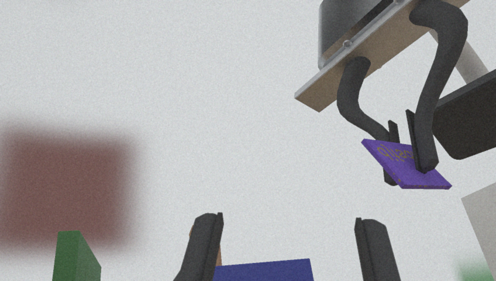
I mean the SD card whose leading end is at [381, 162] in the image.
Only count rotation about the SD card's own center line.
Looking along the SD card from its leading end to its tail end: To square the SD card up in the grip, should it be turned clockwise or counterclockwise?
Clockwise

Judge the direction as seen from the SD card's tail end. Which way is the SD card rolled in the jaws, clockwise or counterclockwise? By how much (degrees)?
Clockwise, 22°

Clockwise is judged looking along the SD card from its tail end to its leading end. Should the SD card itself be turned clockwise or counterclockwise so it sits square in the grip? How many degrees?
Counterclockwise, 22°
